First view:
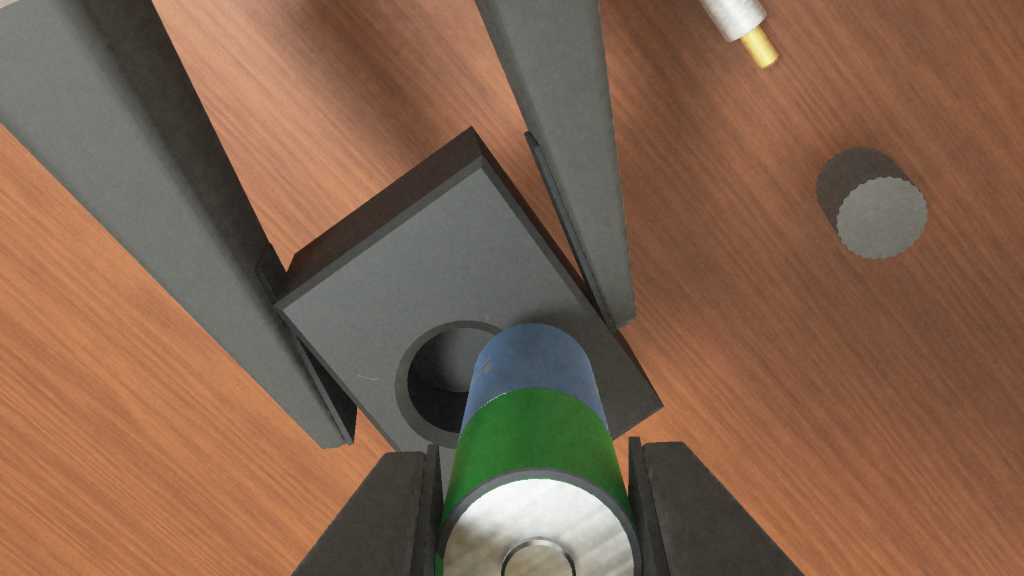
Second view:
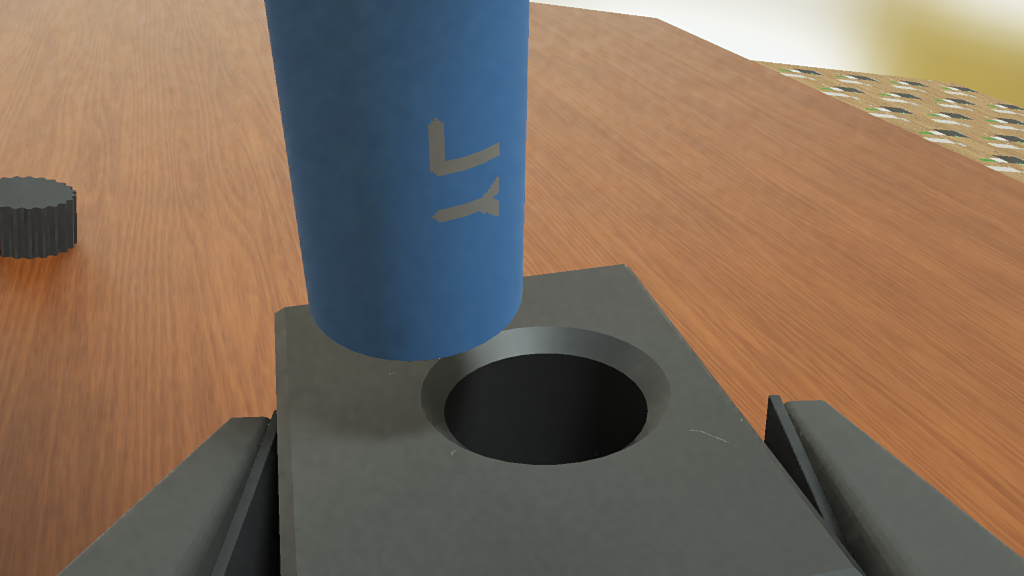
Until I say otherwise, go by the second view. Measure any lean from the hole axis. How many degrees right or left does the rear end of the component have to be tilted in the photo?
1.7° left.
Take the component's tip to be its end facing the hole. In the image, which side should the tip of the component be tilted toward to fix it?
Right
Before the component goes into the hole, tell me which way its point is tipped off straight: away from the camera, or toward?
Away
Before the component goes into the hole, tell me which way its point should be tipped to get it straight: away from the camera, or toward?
Toward
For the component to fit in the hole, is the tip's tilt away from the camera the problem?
Yes
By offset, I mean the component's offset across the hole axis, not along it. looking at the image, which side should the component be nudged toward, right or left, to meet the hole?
right
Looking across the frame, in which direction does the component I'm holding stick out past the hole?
To the left.
